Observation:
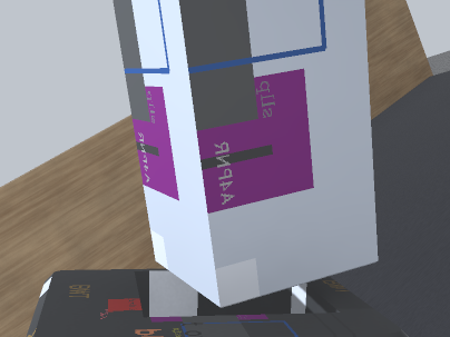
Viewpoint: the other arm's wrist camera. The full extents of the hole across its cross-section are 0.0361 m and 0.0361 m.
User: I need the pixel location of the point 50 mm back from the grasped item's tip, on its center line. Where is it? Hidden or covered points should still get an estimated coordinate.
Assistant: [232, 15]
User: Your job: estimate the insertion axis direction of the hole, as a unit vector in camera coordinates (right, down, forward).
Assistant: [-0.01, 0.98, 0.22]
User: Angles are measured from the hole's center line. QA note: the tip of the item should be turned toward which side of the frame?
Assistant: Left
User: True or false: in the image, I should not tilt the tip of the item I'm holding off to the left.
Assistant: False
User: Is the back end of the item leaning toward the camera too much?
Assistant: Yes
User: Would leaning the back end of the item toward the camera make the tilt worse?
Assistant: Yes
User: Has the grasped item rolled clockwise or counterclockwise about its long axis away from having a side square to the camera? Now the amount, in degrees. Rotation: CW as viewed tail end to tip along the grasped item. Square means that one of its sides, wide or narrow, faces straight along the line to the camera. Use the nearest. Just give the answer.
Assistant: Counterclockwise, 26.1°
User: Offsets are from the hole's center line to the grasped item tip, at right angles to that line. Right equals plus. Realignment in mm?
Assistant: -6.8 mm
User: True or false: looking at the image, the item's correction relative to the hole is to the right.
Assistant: False
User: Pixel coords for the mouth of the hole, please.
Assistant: [226, 289]
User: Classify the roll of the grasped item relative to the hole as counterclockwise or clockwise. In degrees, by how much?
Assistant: Counterclockwise, 15.2°
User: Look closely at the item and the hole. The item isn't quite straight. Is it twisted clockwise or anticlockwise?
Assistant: anticlockwise
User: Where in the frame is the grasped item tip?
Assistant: [259, 262]
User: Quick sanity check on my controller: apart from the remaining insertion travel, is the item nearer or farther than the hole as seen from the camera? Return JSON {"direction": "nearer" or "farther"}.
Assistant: {"direction": "farther"}
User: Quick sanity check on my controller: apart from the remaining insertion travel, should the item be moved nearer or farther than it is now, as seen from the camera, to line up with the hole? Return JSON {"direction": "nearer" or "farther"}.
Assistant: {"direction": "nearer"}
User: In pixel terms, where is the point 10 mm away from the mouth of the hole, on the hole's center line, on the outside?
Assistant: [227, 241]
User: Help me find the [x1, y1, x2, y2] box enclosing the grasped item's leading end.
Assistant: [155, 227, 378, 309]
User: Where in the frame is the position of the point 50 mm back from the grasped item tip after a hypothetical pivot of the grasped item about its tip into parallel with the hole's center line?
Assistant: [268, 15]
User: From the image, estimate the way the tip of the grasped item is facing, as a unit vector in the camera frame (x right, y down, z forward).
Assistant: [0.14, 0.94, 0.32]
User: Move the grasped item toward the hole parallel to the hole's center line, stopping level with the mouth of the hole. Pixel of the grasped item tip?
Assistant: [258, 282]
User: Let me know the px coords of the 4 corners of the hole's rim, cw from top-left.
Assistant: [134, 271], [288, 268], [340, 312], [143, 317]
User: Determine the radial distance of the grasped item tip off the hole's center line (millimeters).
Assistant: 9.9 mm
